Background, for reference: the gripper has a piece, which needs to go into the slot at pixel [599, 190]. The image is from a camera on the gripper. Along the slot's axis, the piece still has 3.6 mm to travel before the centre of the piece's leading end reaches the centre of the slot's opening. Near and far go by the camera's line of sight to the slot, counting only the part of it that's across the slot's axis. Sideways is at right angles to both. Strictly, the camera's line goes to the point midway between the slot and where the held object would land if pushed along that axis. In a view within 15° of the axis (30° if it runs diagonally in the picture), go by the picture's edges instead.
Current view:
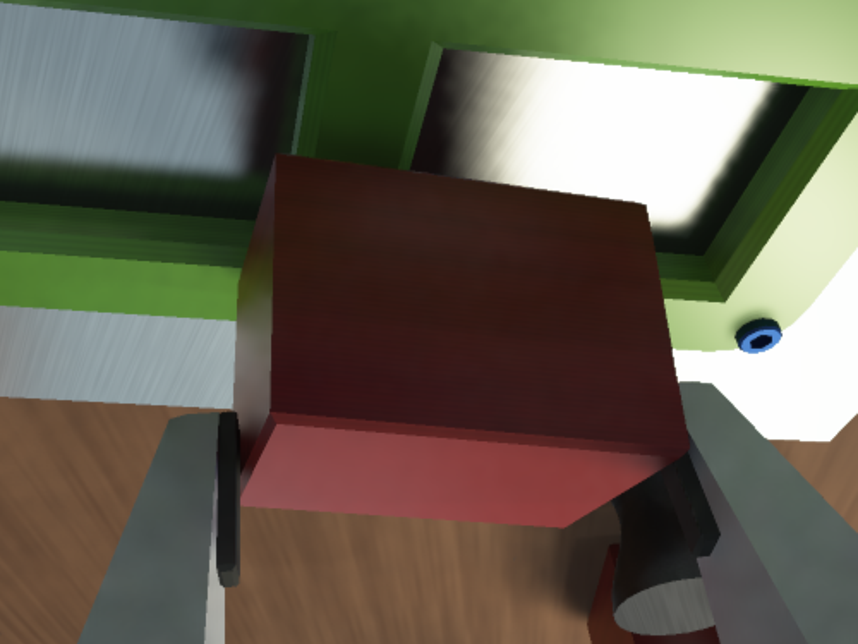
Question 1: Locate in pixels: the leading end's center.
(427, 241)
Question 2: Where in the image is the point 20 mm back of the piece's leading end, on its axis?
(435, 385)
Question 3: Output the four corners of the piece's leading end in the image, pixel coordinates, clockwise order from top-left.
(281, 153), (635, 201), (539, 309), (245, 276)
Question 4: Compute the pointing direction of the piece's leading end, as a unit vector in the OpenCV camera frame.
[0.01, -0.90, 0.43]
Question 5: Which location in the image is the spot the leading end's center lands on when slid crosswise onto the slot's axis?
(606, 209)
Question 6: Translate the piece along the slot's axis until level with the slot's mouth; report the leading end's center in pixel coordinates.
(424, 221)
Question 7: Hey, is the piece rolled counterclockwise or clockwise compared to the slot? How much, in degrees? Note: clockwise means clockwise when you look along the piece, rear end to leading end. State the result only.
4.0° clockwise
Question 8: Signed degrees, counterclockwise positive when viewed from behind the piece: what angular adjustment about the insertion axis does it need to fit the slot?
+4.0
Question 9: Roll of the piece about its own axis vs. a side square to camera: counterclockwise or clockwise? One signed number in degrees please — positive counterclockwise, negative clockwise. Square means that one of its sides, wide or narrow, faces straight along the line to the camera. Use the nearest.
-20.4
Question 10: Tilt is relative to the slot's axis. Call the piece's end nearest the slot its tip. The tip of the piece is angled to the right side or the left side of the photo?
It is angled to the right side.
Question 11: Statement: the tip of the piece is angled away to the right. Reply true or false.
true
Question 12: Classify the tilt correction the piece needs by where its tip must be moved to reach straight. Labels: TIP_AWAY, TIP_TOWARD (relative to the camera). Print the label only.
TIP_AWAY
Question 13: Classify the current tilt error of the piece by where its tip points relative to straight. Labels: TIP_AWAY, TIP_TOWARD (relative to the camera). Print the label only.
TIP_TOWARD
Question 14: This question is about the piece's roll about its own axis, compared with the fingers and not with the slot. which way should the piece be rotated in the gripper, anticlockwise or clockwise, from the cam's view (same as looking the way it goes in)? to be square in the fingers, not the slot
anticlockwise
